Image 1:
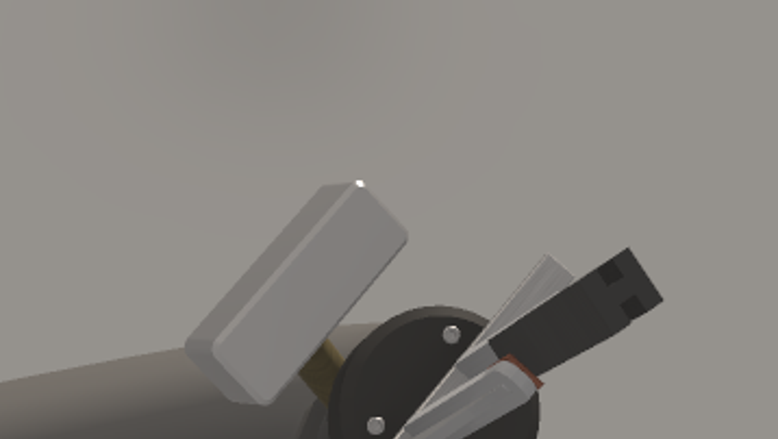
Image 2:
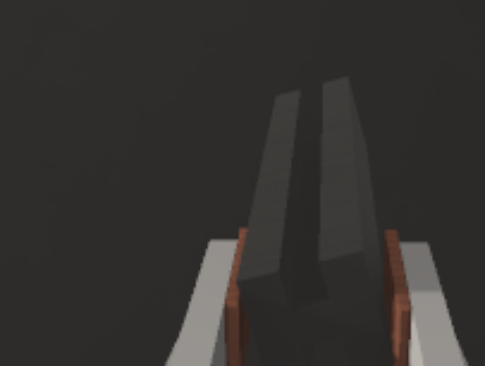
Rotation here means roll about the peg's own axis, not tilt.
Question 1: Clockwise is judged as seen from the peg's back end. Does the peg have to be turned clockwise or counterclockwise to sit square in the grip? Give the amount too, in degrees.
Clockwise, 15.8 degrees
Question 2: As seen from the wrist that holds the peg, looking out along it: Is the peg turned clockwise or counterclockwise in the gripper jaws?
Counterclockwise
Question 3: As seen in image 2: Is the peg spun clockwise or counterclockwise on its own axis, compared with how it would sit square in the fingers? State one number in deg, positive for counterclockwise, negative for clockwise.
+15.8
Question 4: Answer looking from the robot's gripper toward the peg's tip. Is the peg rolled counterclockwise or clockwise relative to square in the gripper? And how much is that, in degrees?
Counterclockwise, 15.8 degrees
